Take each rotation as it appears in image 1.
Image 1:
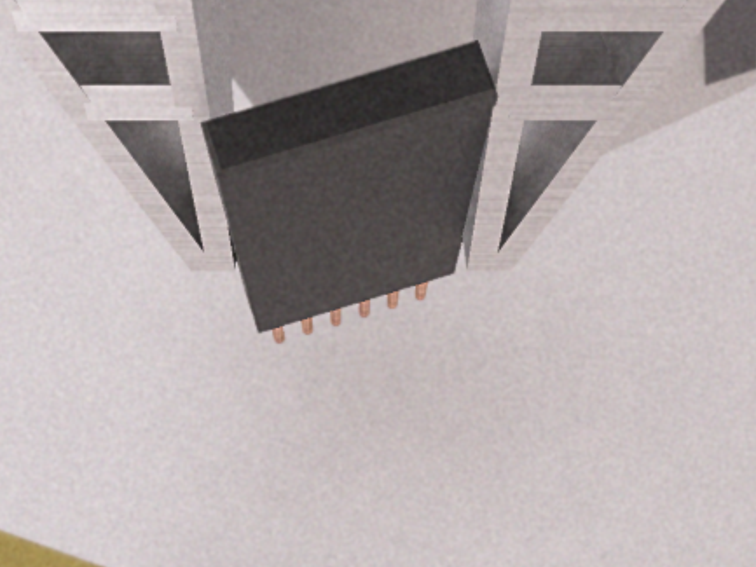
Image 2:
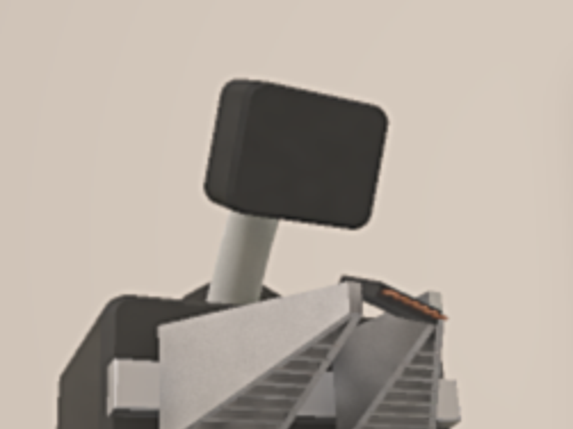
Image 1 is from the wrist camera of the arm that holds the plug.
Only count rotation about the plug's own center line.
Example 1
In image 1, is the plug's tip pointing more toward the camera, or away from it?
Away
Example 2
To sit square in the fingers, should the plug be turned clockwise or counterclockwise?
Clockwise
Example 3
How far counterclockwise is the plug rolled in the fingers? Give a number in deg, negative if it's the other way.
18
